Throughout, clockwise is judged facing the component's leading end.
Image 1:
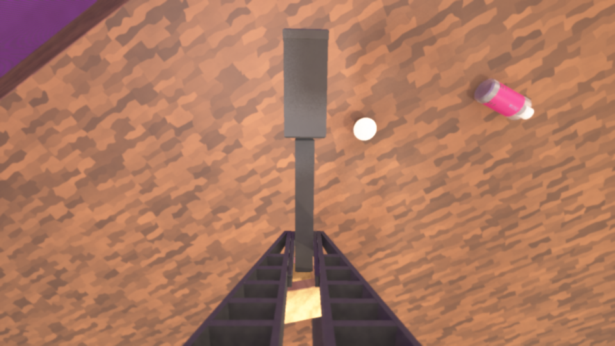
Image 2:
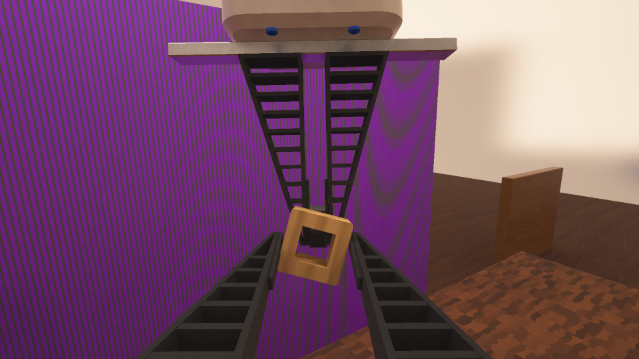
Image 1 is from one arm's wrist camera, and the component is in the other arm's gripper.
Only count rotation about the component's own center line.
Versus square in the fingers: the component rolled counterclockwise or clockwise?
Counterclockwise
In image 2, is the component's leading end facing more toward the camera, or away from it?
Away
